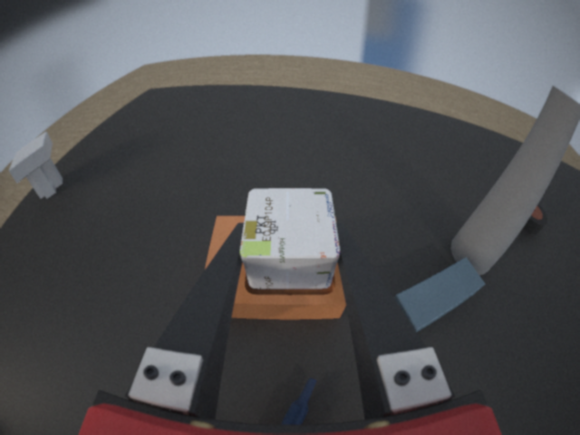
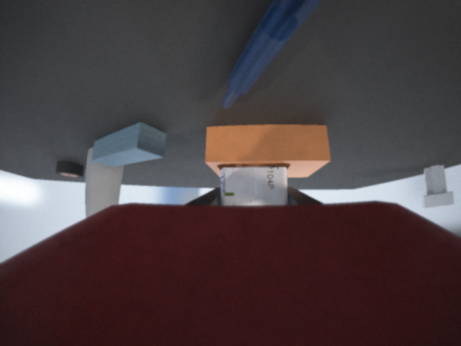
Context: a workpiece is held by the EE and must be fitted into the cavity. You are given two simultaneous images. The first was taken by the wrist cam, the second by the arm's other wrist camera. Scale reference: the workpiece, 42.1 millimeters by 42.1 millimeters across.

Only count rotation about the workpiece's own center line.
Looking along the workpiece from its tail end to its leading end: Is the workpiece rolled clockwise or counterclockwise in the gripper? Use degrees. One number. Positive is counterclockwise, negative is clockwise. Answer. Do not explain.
0
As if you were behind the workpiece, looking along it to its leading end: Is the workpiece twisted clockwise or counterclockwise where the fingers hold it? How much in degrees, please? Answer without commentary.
0°
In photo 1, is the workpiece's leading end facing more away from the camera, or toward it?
Away
